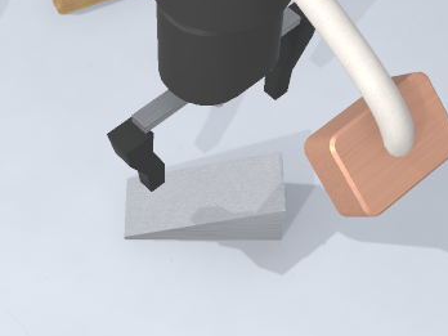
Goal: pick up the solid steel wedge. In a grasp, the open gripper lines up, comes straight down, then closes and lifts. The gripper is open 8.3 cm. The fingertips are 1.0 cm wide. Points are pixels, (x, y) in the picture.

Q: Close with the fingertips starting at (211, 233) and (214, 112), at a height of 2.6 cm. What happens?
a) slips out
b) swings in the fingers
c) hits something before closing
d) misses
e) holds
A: d
